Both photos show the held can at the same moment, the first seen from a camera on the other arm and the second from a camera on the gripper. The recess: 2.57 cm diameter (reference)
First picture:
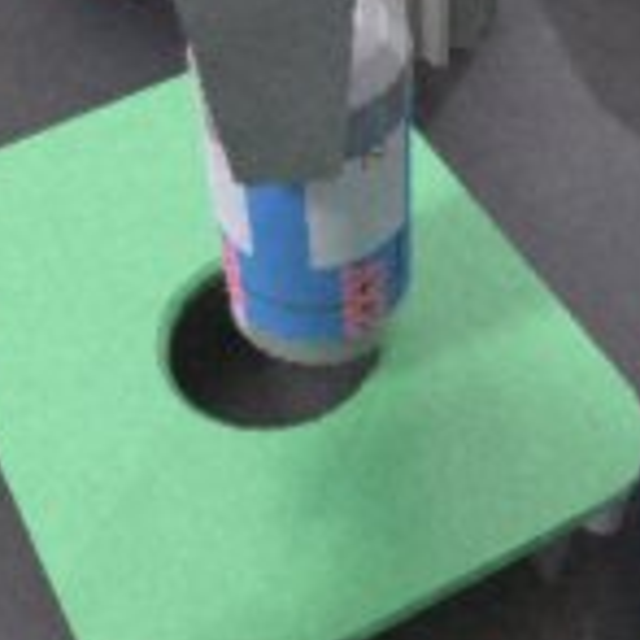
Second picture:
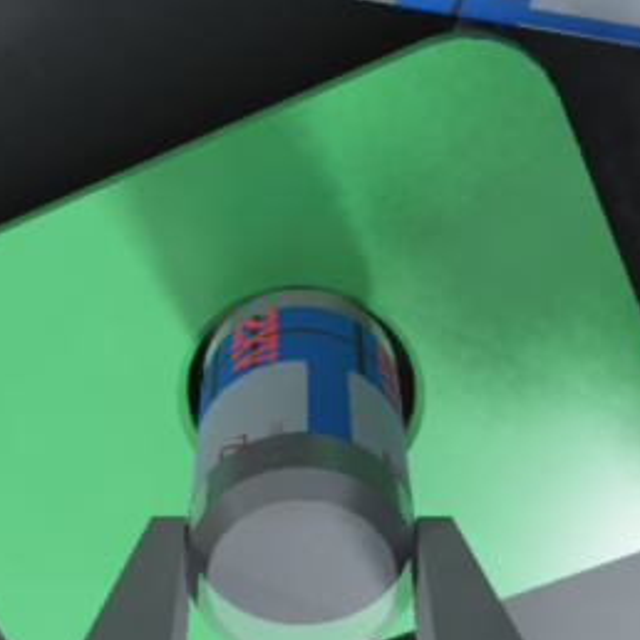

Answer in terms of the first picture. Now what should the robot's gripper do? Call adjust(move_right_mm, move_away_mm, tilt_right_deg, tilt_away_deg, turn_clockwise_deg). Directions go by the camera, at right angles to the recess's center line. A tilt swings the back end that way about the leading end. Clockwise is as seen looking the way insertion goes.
adjust(-6.2, 0.4, -1, 1, 0)
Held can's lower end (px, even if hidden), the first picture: (321, 300)
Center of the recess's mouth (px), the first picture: (272, 332)
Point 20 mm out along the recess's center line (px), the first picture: (252, 218)
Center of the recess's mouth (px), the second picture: (301, 399)
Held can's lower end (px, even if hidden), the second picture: (300, 370)
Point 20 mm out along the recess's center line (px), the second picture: (298, 494)
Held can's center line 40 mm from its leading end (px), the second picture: (302, 576)
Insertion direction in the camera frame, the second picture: [0.02, -0.53, 0.85]
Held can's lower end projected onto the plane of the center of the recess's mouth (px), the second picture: (300, 349)
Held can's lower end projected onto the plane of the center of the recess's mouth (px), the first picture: (325, 327)
